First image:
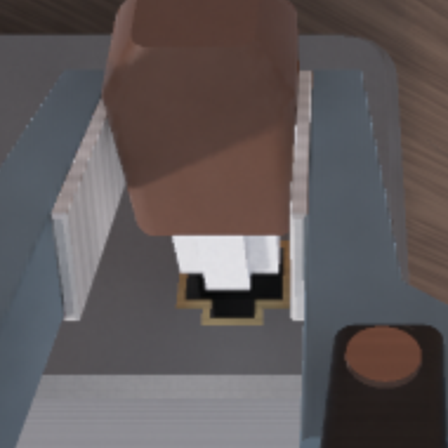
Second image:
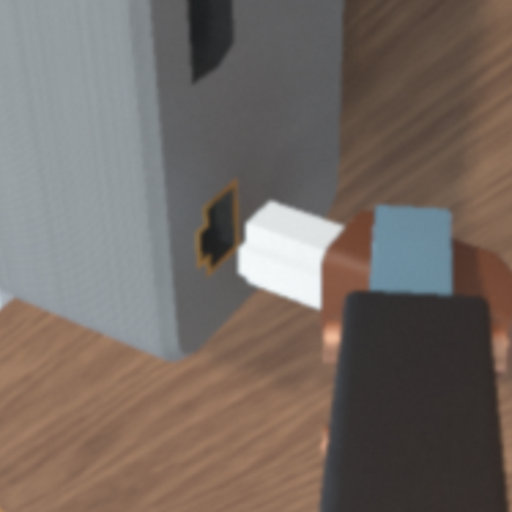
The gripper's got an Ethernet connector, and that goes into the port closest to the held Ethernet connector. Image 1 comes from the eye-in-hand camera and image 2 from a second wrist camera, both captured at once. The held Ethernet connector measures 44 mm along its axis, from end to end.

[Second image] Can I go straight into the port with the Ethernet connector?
Yes. It's lined up and straight, so slide it straight in.
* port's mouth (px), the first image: [235, 273]
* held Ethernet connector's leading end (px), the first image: [231, 247]
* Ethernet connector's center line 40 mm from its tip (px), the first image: [200, 35]
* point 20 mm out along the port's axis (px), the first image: [223, 190]
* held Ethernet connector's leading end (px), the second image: [258, 241]
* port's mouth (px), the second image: [221, 228]
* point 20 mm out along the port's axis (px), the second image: [330, 267]
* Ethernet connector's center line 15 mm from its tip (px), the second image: [341, 271]
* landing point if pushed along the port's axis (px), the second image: [221, 228]
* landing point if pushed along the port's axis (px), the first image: [235, 273]
